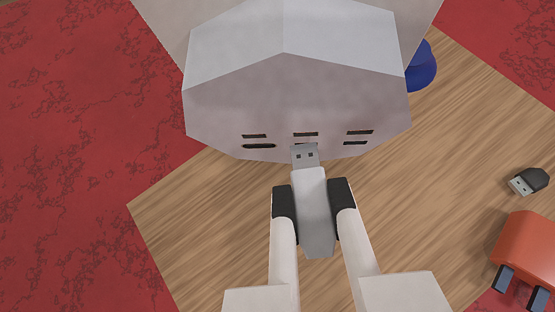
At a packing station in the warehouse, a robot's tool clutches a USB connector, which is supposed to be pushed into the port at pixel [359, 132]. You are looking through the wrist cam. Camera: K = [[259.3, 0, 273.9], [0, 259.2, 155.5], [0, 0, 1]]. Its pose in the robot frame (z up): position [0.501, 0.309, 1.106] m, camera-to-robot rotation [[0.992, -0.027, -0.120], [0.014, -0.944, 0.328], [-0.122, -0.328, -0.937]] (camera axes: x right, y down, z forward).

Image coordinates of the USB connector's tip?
x=303, y=145

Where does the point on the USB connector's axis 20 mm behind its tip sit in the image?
x=309, y=188

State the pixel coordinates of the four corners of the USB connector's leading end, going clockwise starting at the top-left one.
x=289, y=145, x=316, y=141, x=316, y=145, x=290, y=149

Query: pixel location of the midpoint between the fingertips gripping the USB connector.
x=311, y=198

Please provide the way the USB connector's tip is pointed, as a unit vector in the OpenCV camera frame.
[-0.10, -0.94, 0.34]

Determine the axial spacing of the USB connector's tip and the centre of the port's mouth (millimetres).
12

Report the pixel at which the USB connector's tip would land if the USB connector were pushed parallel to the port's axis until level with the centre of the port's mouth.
x=302, y=122

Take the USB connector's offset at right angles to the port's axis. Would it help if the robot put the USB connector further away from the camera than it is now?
Yes

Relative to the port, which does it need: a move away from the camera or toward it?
away

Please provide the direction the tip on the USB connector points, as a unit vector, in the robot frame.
[-0.12, 0.99, 0.00]

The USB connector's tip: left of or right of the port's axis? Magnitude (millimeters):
27 mm left

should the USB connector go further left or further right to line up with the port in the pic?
further right

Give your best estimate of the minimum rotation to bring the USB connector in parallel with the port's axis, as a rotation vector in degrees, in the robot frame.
[0, 0, -7]

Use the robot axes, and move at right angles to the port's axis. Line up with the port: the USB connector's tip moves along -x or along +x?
+x

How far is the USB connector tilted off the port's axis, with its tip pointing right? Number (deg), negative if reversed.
-7
